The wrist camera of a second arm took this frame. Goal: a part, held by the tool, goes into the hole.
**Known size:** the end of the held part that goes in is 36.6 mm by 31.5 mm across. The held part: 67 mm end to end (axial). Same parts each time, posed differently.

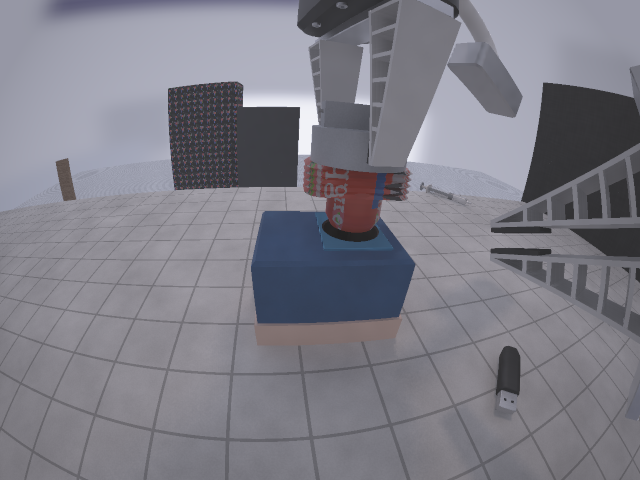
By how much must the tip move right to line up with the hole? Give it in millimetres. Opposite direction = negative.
-0.2
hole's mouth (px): (350, 227)
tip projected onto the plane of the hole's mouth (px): (350, 227)

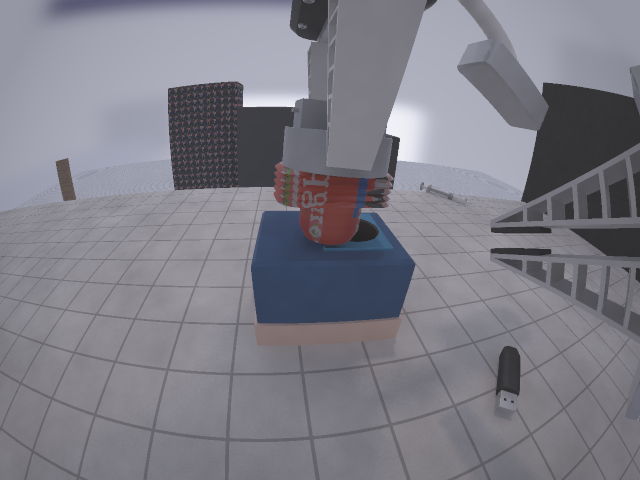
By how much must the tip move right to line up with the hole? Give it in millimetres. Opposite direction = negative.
12.5
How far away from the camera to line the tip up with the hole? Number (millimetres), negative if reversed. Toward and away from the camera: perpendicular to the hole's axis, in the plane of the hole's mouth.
15.6
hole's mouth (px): (350, 227)
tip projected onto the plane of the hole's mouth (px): (327, 237)

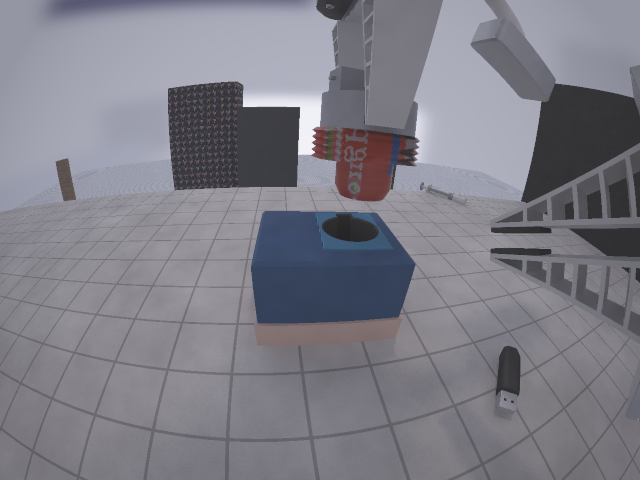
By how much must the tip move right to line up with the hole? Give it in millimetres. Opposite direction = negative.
-4.0
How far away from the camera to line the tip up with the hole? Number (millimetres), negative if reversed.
-1.0
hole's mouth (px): (350, 227)
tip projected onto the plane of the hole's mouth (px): (357, 228)

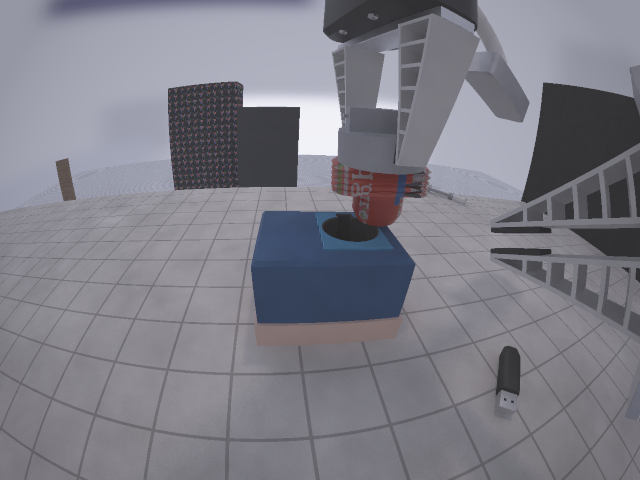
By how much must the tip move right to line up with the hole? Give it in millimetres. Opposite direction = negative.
-14.5
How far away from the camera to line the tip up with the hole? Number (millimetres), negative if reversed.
-15.6
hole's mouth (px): (350, 227)
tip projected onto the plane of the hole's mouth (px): (375, 221)

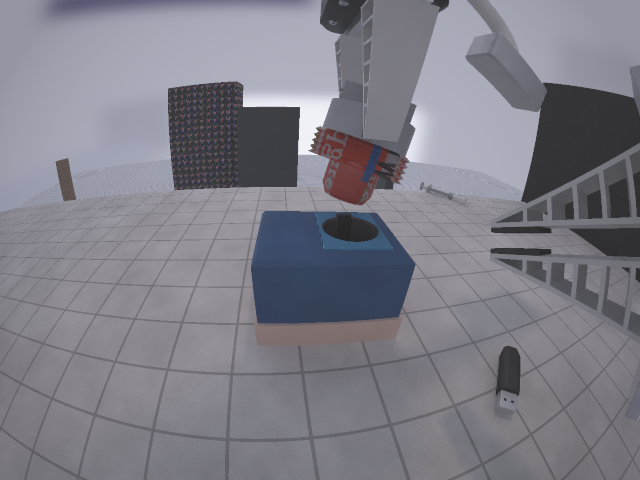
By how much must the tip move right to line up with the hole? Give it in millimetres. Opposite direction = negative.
6.1
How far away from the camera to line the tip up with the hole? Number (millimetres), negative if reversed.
-12.7
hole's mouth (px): (350, 227)
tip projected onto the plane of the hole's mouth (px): (341, 218)

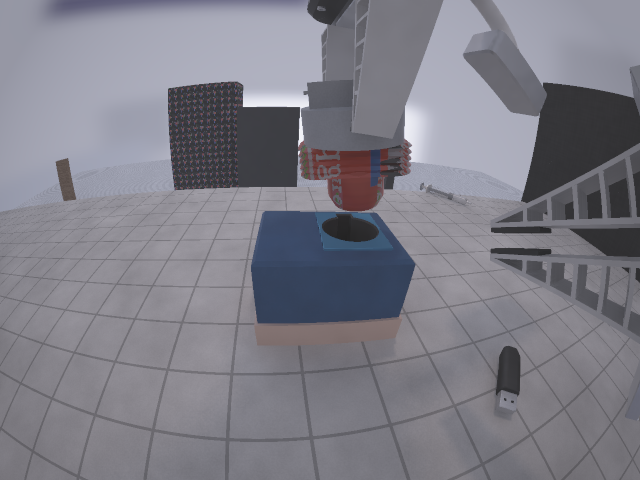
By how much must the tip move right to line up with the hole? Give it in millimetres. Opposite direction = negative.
-1.3
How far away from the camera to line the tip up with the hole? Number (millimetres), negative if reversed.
-2.0
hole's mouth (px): (350, 227)
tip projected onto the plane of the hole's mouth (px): (352, 226)

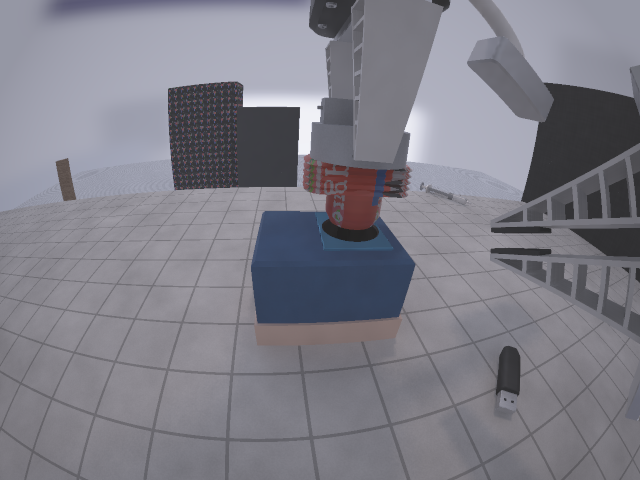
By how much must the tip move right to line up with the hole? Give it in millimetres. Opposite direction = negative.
0.0
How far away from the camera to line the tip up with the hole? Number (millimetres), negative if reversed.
0.0
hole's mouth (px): (350, 227)
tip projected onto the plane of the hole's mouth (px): (350, 227)

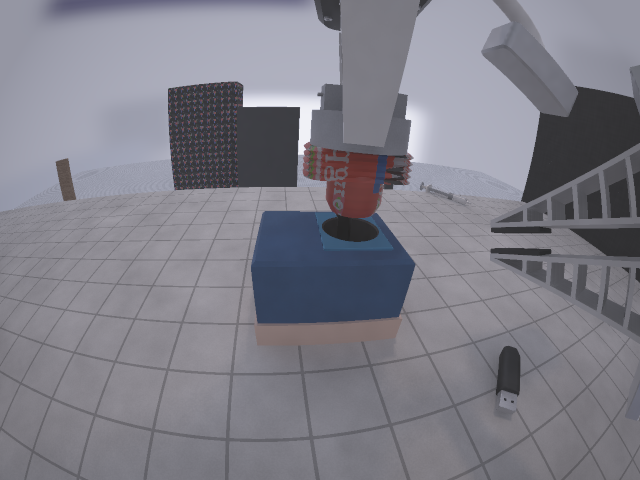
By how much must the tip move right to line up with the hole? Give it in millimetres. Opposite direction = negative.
0.3
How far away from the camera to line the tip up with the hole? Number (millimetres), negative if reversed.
0.0
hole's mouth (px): (350, 227)
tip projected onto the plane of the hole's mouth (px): (349, 227)
